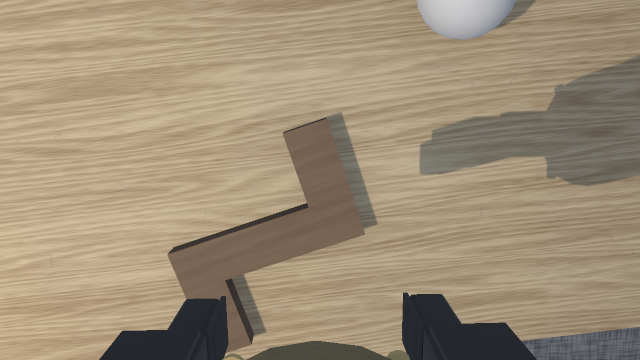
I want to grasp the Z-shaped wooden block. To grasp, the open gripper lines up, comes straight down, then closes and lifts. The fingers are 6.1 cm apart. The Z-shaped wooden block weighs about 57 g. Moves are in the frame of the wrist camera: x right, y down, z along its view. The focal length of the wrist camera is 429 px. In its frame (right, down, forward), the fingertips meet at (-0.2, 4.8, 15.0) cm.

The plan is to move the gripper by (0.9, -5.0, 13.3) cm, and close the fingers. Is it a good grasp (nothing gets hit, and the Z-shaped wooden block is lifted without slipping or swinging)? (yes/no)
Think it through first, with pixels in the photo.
Open fingertips: (285, 177) and (377, 175)
Their height above the table: 0.8 cm
Way in: clear.
The fingers overlap it by 0.6 cm from their tips.
Width at the pads: 3.5 cm
Once gripped, the pads press on it about 5° from head-on.
Weight: about 57 g
Center of mass: (267, 240), 5.7 cm horizontally from the middle of where it's gripped
The pads can hold that.
Answer: yes

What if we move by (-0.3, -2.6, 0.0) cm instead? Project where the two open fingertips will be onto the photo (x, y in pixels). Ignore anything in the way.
(218, 245) and (392, 242)

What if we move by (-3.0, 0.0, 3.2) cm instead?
(173, 295) and (317, 292)

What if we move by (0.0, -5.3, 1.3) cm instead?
(235, 169) and (395, 166)
